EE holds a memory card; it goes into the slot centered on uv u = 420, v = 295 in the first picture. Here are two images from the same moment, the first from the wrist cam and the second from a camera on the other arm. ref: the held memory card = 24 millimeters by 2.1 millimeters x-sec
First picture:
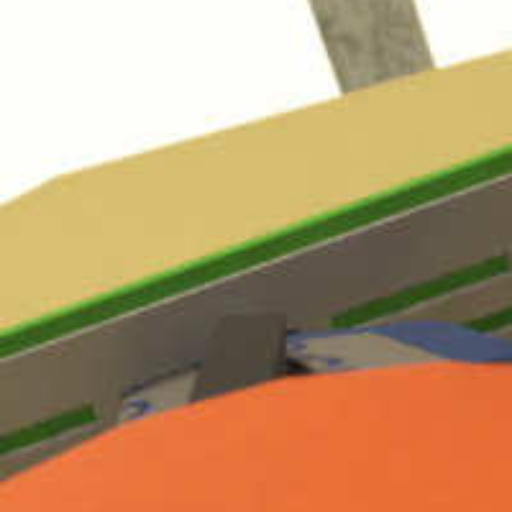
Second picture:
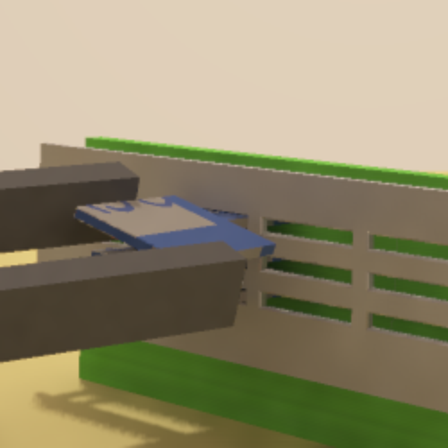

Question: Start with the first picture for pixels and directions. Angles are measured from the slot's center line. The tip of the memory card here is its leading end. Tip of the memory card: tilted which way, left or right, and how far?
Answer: 17° to the left

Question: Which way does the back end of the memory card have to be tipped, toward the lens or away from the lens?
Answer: Away from the lens

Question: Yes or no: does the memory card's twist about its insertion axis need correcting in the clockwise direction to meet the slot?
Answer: No

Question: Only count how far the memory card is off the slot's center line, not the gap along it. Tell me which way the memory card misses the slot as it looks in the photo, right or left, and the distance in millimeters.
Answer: Left, 10.8 millimeters

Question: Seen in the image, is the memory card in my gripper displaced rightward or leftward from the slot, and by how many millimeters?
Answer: Leftward, 10.8 mm
